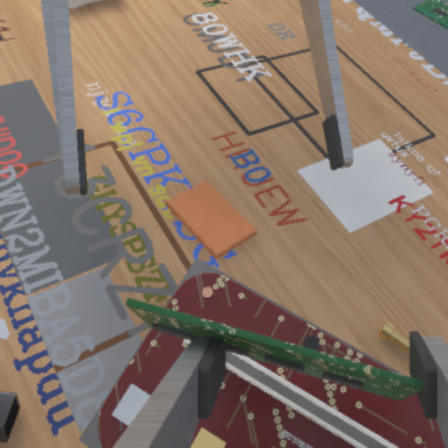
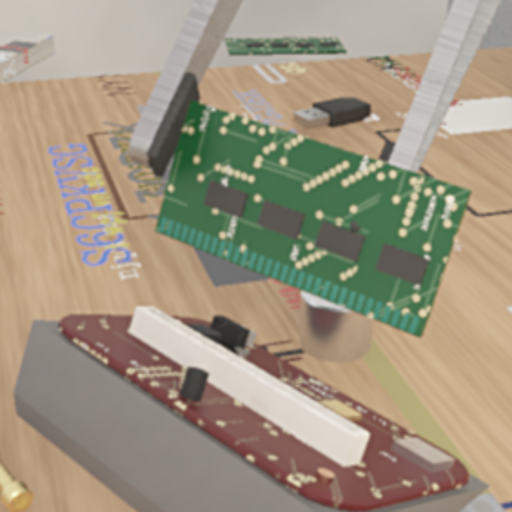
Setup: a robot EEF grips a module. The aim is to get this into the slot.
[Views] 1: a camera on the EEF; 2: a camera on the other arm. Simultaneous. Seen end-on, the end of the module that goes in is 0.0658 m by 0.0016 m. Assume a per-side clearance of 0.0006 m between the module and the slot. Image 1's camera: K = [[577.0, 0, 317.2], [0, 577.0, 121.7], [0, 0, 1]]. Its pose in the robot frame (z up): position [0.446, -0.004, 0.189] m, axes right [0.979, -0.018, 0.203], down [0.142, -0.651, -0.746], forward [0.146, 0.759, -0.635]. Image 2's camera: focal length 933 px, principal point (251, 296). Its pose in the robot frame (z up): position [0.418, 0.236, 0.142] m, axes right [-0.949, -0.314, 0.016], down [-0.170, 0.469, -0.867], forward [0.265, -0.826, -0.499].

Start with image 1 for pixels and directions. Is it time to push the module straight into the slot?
No. Turn the module 14° clockwise, as seen from its rear end. Move the module 3.1 mm right and 6.3 mm down in the image. Then slide it straight in.

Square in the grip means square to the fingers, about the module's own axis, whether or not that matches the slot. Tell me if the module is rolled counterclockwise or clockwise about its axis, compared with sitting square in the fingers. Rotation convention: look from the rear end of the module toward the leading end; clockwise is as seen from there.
clockwise

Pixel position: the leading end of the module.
(275, 361)

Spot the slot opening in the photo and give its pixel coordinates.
(289, 393)

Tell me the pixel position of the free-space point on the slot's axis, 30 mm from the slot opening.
(285, 385)

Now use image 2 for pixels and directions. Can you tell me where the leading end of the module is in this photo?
(279, 281)

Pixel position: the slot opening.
(242, 363)

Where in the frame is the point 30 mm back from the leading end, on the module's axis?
(320, 144)

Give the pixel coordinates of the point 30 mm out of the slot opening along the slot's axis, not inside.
(283, 237)

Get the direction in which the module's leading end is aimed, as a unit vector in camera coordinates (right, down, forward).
[-0.27, 0.93, 0.23]

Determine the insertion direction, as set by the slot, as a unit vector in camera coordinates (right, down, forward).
[-0.30, 0.93, 0.21]

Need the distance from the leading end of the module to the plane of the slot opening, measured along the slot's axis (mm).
21.7 mm

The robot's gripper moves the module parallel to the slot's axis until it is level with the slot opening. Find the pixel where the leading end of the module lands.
(248, 374)

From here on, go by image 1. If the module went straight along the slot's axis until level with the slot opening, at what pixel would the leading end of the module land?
(279, 370)
